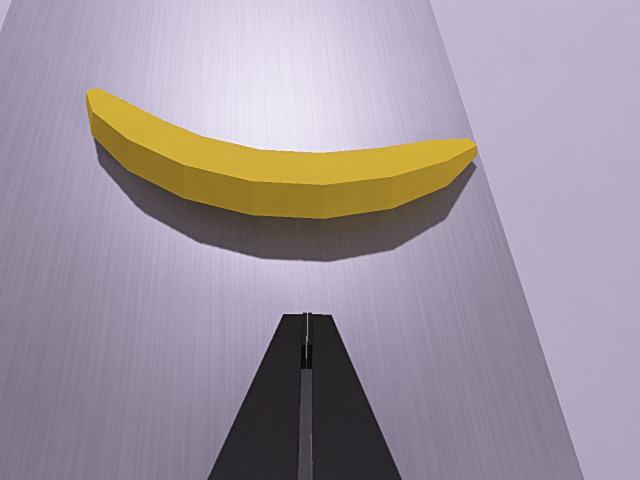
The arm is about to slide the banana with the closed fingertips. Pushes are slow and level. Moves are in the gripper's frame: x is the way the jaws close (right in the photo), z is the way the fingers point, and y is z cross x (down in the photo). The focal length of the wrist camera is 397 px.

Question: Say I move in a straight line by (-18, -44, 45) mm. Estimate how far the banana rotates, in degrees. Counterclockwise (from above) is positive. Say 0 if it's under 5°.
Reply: 0

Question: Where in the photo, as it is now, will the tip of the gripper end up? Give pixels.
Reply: (266, 173)

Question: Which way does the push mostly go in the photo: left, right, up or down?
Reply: up

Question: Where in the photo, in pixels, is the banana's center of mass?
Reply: (264, 165)

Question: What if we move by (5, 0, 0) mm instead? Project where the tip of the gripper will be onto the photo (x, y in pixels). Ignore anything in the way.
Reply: (321, 324)

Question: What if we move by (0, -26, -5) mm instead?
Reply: (308, 261)
